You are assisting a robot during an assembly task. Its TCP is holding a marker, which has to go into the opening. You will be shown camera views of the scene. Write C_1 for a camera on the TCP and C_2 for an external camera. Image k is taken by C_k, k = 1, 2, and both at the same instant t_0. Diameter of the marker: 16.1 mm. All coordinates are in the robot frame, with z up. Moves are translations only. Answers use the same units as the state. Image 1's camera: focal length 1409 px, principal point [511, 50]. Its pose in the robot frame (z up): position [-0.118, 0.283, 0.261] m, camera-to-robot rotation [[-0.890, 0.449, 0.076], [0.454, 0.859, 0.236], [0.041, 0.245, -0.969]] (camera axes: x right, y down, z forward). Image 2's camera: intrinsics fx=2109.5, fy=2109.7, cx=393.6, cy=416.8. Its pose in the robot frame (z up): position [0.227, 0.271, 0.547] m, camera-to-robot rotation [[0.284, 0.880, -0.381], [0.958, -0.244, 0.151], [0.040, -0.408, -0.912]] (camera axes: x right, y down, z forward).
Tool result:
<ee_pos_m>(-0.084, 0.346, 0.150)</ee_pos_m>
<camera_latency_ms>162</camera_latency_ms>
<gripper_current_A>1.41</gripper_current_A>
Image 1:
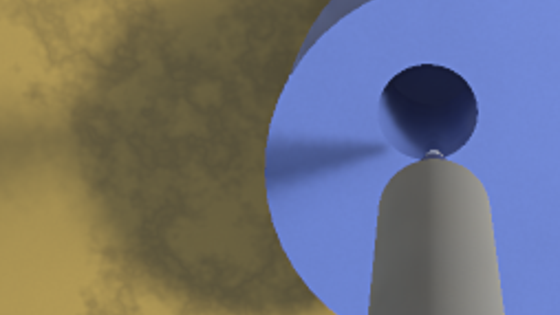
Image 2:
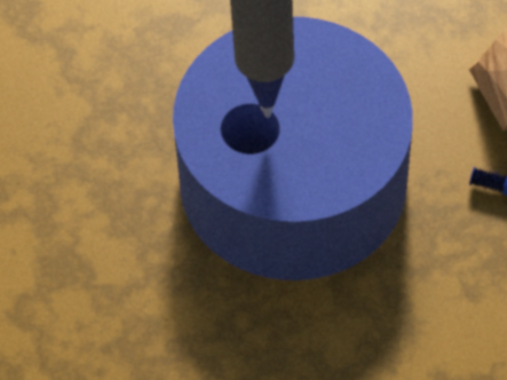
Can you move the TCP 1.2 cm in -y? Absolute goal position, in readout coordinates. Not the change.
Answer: (-0.084, 0.334, 0.150)
